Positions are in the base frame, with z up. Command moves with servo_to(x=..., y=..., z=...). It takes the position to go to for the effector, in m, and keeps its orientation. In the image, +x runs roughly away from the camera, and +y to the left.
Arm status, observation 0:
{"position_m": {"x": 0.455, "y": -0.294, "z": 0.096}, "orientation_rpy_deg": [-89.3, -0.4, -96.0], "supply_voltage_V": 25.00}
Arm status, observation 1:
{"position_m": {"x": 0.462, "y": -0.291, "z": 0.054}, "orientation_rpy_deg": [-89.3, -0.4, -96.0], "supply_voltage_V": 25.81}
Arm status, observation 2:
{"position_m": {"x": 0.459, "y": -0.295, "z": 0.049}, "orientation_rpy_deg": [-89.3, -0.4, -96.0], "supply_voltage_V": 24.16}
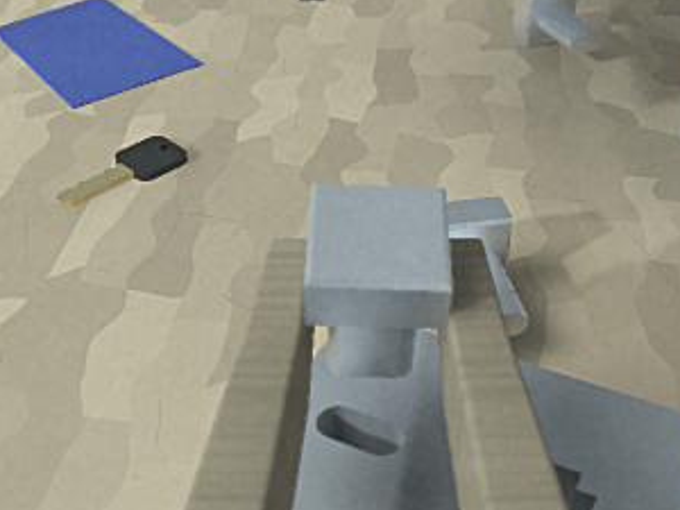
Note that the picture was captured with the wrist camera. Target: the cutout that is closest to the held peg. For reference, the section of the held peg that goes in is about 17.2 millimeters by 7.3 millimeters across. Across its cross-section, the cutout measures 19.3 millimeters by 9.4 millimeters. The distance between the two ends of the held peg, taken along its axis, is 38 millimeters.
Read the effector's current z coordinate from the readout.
0.049
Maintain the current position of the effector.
servo_to(x=0.459, y=-0.295, z=0.049)
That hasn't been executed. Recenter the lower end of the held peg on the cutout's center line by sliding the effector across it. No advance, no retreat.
servo_to(x=0.453, y=-0.292, z=0.049)
